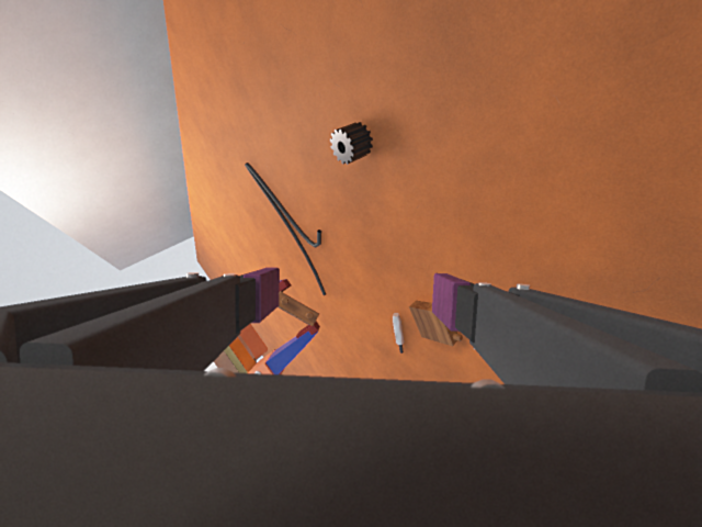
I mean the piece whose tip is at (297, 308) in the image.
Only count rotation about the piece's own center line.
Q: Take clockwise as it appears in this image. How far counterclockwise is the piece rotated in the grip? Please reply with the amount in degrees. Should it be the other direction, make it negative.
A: 25

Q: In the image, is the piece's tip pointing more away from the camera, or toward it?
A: toward

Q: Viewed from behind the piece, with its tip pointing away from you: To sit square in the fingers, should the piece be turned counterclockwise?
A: yes
